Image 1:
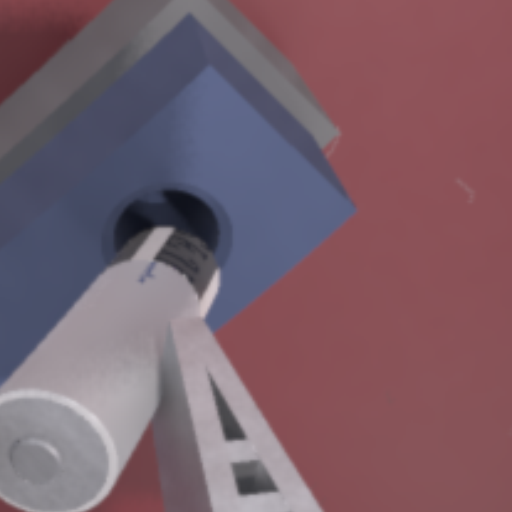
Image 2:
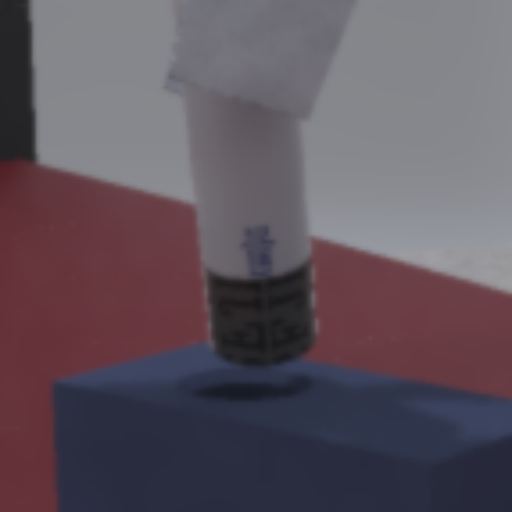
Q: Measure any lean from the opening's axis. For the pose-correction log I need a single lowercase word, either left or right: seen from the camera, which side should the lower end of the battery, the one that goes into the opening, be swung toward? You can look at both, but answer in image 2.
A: left
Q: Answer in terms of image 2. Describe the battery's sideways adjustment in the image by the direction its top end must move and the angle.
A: Right, 4°
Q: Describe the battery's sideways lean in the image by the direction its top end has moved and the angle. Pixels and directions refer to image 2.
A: Left, 4°
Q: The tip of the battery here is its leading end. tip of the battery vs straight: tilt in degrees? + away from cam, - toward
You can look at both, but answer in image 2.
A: +16°
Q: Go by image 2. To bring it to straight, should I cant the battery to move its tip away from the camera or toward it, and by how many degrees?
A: Tip toward the camera, 16°
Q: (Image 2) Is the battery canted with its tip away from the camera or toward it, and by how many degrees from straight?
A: Tip away from the camera, 16°
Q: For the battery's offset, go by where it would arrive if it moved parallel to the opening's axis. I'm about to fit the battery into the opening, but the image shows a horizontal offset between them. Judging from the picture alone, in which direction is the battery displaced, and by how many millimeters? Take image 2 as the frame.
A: Right, 2.5 mm.
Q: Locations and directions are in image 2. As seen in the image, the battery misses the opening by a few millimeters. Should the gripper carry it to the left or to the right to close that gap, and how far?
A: To the left, 2.5 mm
